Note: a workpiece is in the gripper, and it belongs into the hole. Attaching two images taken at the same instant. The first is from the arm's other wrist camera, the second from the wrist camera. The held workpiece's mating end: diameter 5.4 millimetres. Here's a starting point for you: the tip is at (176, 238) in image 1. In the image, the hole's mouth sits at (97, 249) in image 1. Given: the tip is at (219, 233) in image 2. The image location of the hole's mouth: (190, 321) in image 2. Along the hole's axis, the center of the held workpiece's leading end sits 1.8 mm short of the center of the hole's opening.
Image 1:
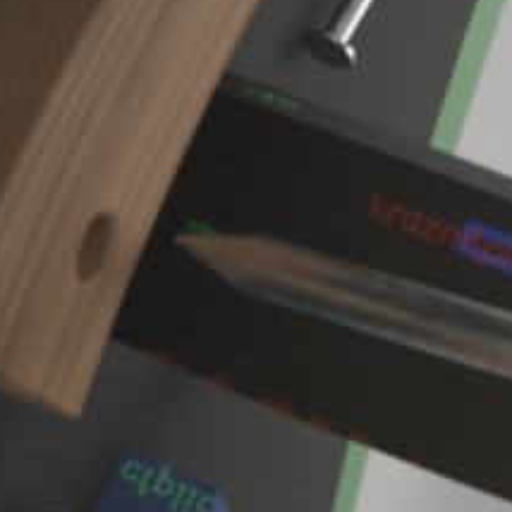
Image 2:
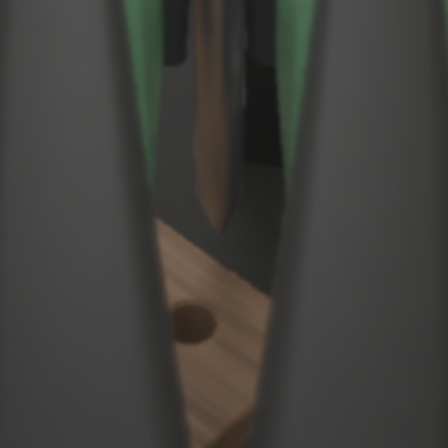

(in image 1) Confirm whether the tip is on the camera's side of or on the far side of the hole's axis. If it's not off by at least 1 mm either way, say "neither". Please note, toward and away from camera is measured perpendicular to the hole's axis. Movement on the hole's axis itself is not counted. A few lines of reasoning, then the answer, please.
Image 1: tip at (176, 238), hole at (97, 249)
Image 2: tip at (219, 233), hole at (190, 321)
Let g be the gap along the axis, d the offset away from image 1's camera, and s the offset downward in image 1
s ≈ -3.0 mm
In image 1 it looks 6.8 mm out along the axis: 0.9 g + 0.43 d + 0.01 s = 6.8
In image 2 it looks 3.8 mm across the axis (right is positive): 0.53 d + 0.85 s = 3.8
Solving: g = 1.9 mm, d = 12.0 mm
Answer: far side

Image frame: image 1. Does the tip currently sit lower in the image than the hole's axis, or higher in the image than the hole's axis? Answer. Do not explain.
higher
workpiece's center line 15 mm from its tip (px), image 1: (323, 286)
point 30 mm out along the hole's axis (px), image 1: (441, 359)
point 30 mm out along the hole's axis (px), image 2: (183, 138)
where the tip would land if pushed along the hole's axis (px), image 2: (219, 243)
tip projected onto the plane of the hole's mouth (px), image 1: (160, 232)

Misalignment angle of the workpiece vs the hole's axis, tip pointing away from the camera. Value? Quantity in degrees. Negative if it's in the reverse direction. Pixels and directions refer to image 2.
1

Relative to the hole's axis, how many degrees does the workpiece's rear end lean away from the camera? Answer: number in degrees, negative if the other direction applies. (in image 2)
-1
